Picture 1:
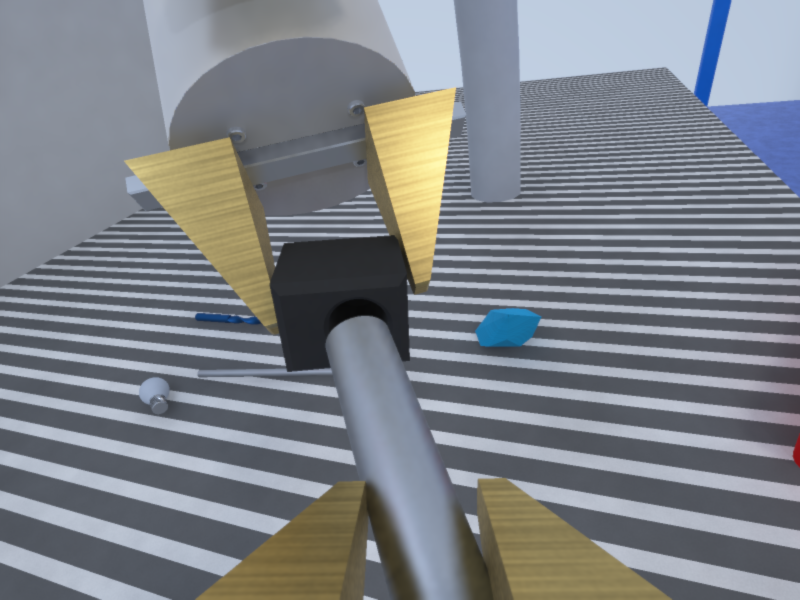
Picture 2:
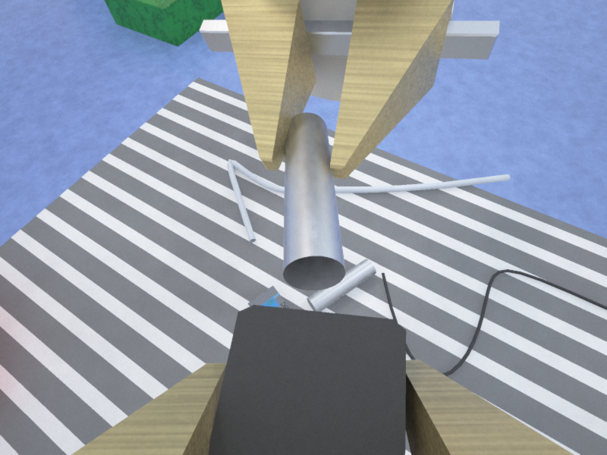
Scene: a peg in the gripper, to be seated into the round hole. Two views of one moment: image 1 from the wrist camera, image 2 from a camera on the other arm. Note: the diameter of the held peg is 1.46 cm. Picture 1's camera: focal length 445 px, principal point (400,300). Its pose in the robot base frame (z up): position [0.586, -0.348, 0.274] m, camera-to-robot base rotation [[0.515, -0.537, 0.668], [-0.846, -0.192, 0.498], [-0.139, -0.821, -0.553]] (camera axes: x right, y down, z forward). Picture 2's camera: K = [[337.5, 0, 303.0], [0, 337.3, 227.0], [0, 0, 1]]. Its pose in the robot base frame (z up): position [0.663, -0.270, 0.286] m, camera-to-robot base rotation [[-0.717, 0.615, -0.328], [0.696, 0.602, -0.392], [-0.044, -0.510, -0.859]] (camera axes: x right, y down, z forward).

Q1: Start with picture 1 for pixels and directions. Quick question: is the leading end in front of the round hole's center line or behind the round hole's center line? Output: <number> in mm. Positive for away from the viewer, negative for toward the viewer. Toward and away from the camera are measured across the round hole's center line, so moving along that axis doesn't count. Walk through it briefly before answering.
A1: Picture 1: leading end at (358,340), round hole at (358,327)
Picture 2: leading end at (314,274), round hole at (310,320)
Let g be the gap along the axis, d the offset away from picture 1's camera, and s the offset to the right in picture 1
s ≈ -0.2 mm
In picture 1 it looks 2.9 mm out along the axis: 0.53 g + 0.85 d = 2.9
In picture 2 it looks 10.4 mm out along the axis: 0.98 g - 0.17 d - 0.04 s = 10.4
Solving: g = 10.1 mm, d = -2.9 mm
Final answer: -2.9
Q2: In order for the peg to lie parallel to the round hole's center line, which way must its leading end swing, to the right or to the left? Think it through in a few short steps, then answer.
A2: Leading end at (358,340)
50 mm back along its center line: (440,587)
If it were straight, that would be at (364,563)
The difference has a component of 79.5 px to the right
At about 7.47 px/mm, that's 79.5 / 7.47 = 10.6 mm
Its tail end leans asin(10.6 / 50) = 12° that way, so its leading end points to the left
Final answer: right
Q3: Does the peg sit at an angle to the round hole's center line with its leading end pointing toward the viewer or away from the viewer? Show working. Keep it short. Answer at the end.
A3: If it were straight, the peg would be seen about 34° from end-on
It's seen about 48° from end-on
Its tail end leans 48 - 34 = 14° away from the viewer, so its leading end points toward the viewer
Final answer: toward
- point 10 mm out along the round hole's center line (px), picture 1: (359,350)
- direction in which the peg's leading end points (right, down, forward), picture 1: [-0.30, -0.64, 0.70]
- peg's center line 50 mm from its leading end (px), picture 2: (307,146)
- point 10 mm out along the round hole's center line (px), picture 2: (315,278)
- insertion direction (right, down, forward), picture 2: [-0.14, 0.89, -0.43]
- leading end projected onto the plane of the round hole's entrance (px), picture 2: (308,317)
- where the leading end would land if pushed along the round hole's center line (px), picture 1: (357,317)
